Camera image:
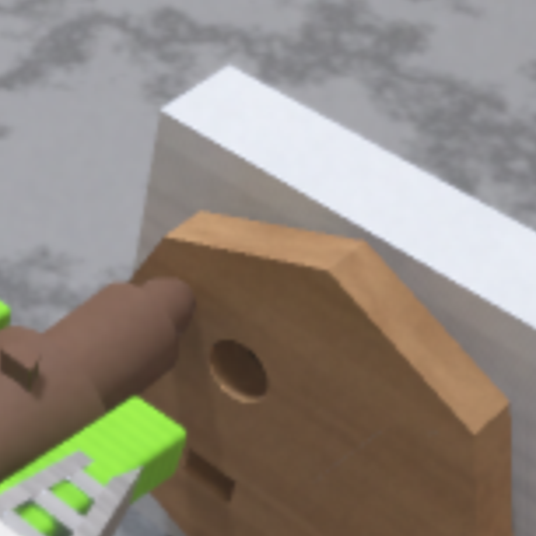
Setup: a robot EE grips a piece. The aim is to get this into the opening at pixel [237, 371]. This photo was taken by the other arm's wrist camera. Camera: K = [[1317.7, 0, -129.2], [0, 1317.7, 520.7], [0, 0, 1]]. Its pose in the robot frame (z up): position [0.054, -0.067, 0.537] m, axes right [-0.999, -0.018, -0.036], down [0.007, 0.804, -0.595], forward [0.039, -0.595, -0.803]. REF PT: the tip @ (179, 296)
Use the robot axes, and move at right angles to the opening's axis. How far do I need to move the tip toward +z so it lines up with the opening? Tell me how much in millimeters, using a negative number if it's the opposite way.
-6.3
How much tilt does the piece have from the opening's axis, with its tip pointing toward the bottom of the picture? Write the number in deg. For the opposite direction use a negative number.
-1
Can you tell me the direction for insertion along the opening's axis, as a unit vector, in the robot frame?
[-0.74, -0.67, 0.00]
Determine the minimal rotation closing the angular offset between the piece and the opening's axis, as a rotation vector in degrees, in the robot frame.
[0, 0, -1]
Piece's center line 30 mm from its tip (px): (28, 412)
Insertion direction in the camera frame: [0.75, -0.55, 0.37]
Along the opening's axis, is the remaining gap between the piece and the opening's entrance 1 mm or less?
Yes
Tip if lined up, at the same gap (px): (236, 372)
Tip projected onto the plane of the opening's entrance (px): (180, 295)
